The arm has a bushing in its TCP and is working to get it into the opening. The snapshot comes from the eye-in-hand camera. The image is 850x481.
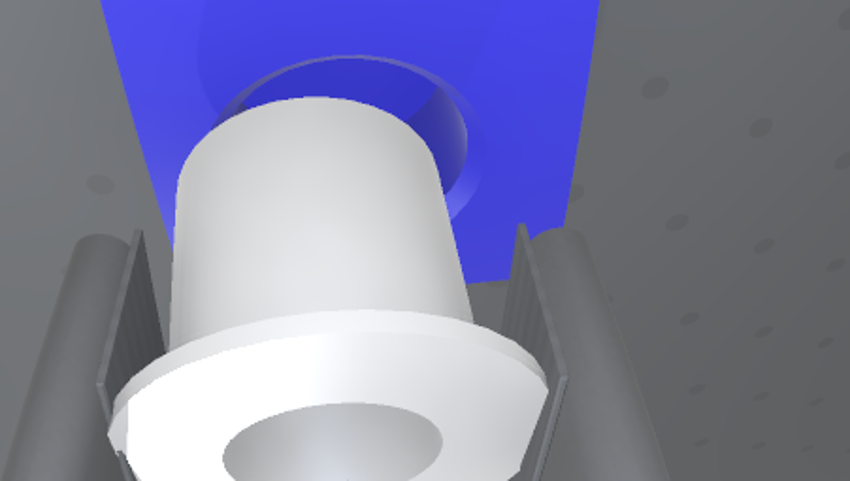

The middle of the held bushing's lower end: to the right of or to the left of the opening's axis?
Left
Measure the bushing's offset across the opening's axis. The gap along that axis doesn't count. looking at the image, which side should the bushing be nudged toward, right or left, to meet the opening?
right
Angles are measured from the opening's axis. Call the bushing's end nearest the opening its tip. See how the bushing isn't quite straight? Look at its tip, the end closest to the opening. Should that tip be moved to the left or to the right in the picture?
Right
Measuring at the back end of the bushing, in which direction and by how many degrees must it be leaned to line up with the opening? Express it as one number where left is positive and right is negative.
+2°
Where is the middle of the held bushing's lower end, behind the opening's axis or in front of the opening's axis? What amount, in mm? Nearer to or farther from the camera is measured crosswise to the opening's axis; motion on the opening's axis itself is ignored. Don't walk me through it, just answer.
In front, 1.9 mm
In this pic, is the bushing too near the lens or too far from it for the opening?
Too near
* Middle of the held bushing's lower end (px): (308, 198)
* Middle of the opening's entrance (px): (345, 168)
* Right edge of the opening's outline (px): (469, 160)
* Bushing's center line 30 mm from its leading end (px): (330, 431)
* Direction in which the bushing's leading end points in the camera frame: [-0.08, -0.64, 0.76]
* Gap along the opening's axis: 6.3 mm
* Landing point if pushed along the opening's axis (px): (307, 159)
